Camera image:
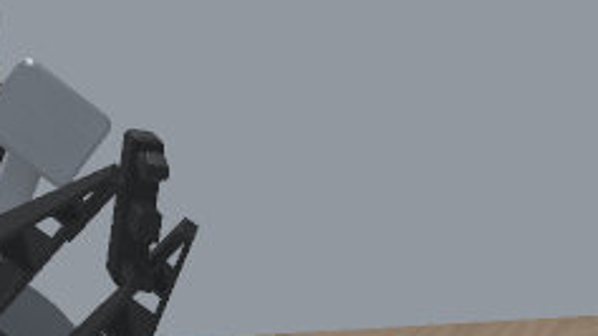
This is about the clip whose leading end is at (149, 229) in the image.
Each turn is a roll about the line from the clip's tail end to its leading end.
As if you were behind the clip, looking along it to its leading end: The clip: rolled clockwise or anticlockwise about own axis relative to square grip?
Clockwise
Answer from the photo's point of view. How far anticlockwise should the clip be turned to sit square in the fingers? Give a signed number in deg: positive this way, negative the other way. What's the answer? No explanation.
-30
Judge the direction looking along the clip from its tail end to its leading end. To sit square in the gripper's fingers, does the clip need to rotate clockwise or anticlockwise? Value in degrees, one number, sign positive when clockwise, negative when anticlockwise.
-30
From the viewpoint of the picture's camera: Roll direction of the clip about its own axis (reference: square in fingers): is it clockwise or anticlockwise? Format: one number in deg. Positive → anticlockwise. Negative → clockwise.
30
